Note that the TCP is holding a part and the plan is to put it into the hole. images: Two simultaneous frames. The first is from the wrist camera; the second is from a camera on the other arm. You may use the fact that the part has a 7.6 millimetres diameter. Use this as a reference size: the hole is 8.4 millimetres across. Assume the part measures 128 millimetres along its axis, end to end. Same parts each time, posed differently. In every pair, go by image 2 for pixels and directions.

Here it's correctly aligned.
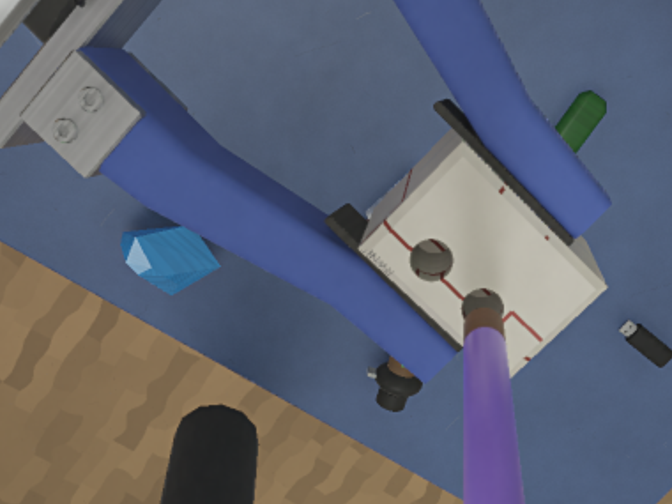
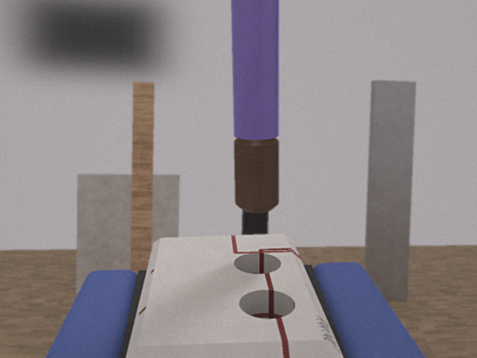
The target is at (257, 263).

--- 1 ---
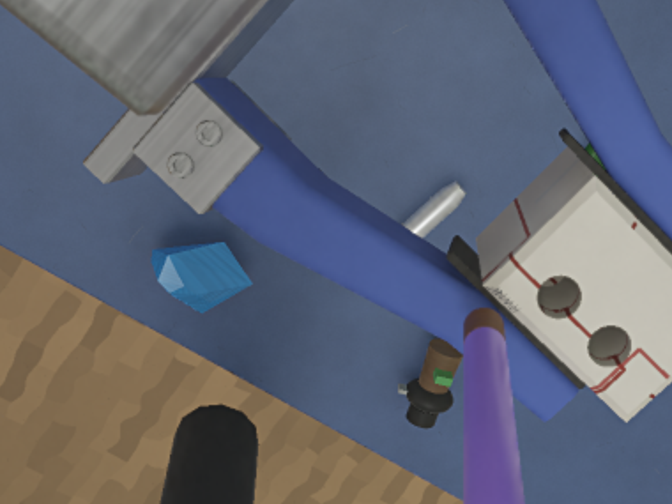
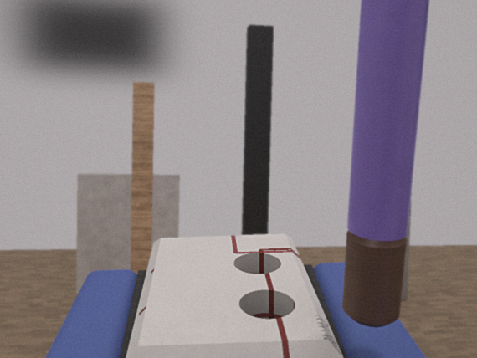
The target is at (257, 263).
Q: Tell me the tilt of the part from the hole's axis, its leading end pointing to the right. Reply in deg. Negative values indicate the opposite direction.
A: -1.2

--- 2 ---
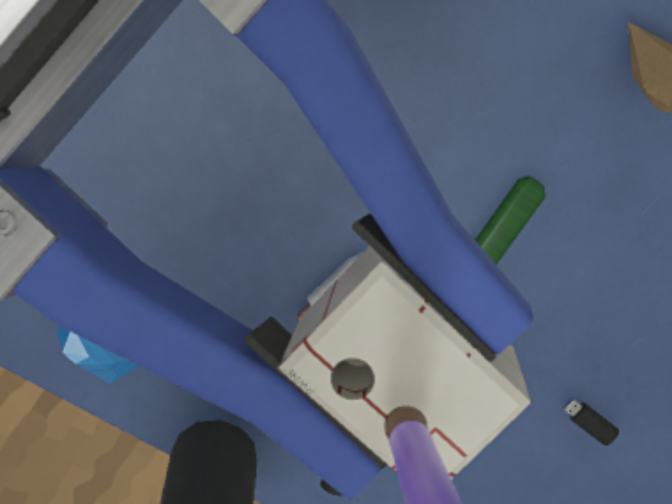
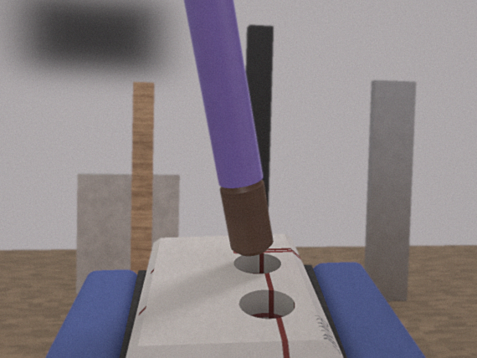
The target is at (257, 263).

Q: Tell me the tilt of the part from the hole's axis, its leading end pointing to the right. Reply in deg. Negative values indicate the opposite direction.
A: 8.6

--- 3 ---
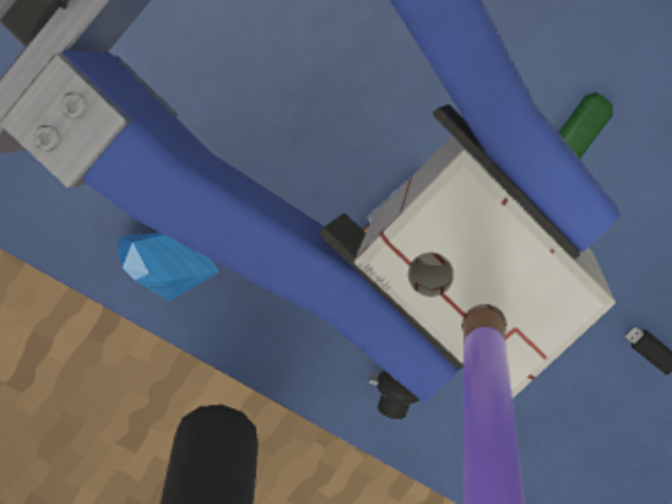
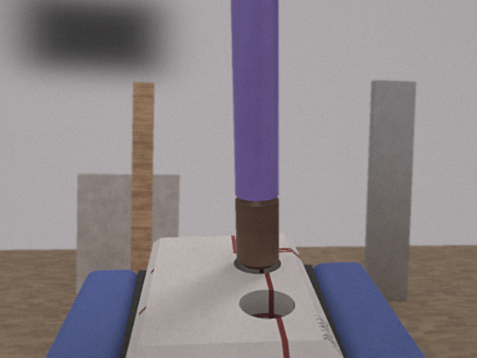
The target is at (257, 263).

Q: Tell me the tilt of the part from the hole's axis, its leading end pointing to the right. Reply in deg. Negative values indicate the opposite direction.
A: 0.2

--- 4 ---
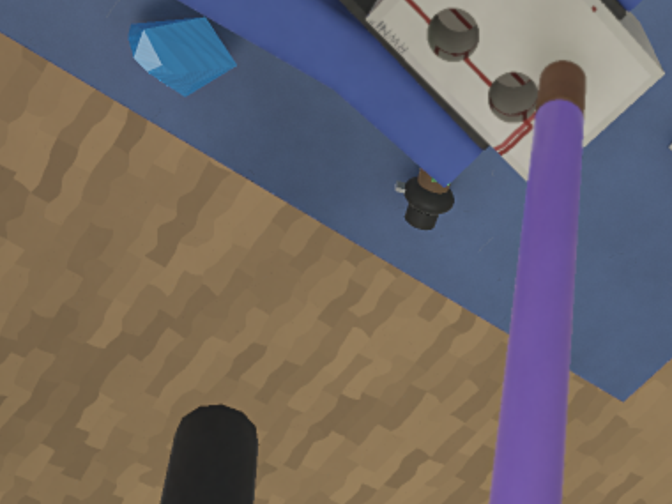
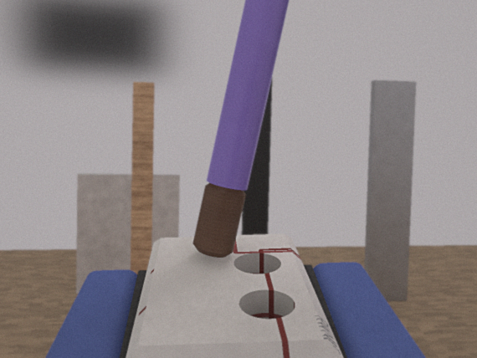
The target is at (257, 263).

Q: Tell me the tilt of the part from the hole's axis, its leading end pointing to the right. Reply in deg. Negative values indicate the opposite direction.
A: -13.5

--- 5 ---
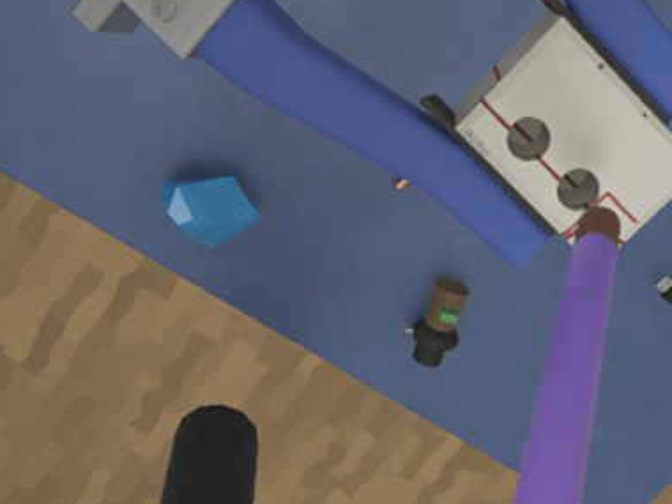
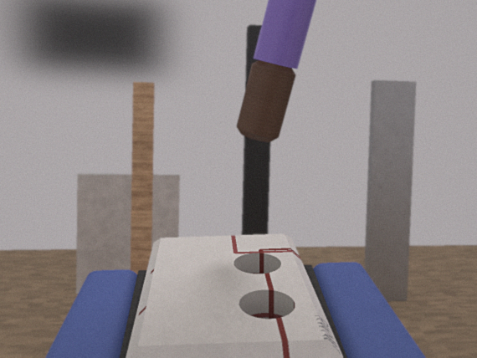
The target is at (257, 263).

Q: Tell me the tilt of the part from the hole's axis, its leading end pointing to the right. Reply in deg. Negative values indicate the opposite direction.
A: -15.1
